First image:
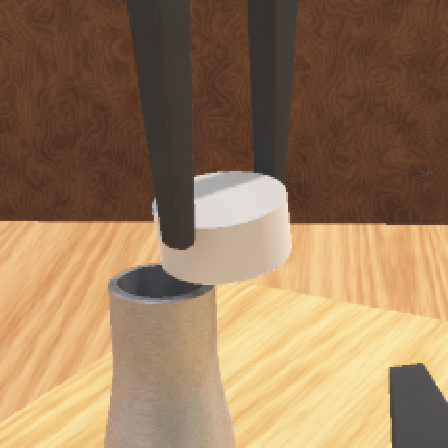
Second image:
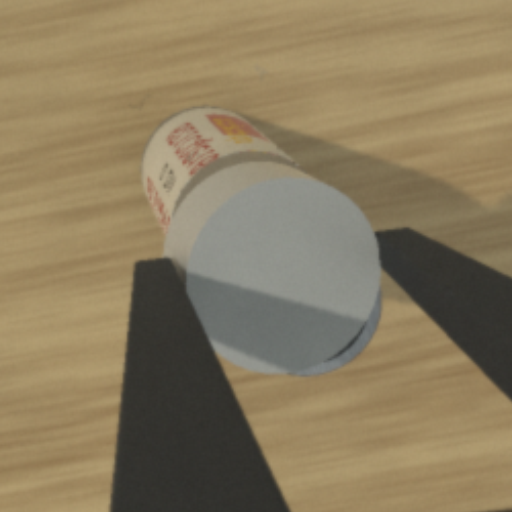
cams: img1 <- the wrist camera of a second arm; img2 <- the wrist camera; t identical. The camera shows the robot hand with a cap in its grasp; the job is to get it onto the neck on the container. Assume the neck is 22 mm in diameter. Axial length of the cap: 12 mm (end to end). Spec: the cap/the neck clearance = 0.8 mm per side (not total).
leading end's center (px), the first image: (226, 253)
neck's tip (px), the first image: (161, 280)
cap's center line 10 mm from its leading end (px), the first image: (220, 208)
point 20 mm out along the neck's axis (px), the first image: (157, 186)
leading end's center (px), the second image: (254, 253)
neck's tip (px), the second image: (308, 306)
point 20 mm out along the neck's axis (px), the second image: (343, 353)
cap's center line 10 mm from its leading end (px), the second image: (278, 272)
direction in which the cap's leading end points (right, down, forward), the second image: [-0.14, -0.16, 0.98]
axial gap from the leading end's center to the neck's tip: 5.3 mm
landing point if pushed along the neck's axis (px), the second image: (247, 244)
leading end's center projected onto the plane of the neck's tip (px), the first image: (226, 278)

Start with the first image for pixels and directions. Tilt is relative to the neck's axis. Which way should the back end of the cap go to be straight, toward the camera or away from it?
Away from the camera, by 6°.

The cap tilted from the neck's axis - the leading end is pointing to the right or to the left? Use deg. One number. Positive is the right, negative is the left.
5

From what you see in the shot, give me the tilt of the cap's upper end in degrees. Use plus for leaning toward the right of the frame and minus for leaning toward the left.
-5°
